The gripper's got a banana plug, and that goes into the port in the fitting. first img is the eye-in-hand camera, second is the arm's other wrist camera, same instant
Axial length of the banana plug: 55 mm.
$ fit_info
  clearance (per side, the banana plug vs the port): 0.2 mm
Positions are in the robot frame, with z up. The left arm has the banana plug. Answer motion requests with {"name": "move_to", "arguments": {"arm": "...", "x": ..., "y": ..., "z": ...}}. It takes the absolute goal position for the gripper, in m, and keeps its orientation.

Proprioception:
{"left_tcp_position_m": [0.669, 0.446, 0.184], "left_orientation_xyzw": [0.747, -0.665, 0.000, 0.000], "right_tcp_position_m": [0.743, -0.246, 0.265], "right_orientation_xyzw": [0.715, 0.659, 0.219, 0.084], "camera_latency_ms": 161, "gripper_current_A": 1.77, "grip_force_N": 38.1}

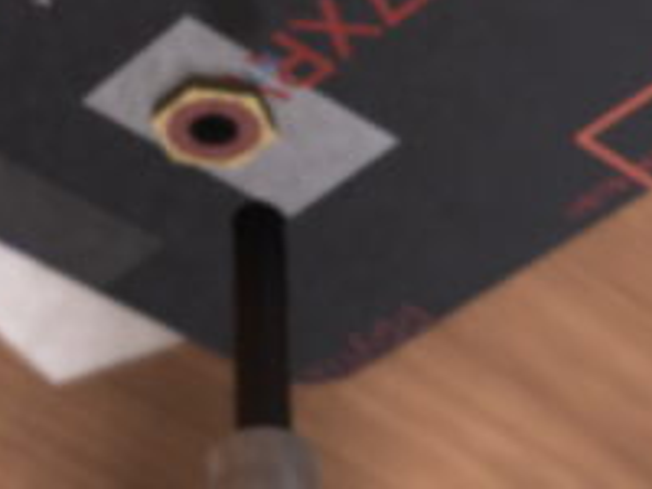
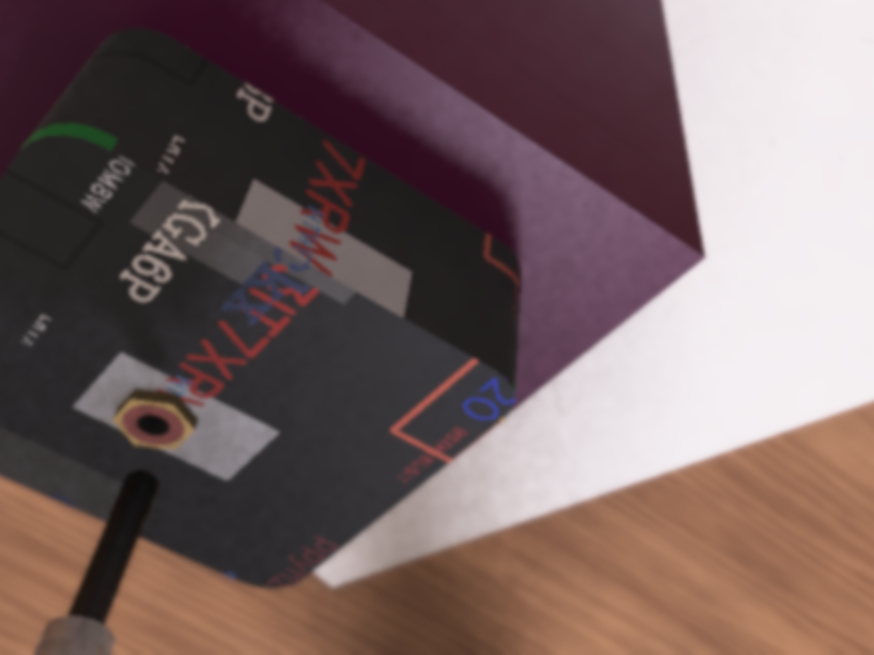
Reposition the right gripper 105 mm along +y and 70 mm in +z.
{"name": "move_to", "arguments": {"arm": "right", "x": 0.743, "y": -0.141, "z": 0.335}}
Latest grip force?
38.1 N
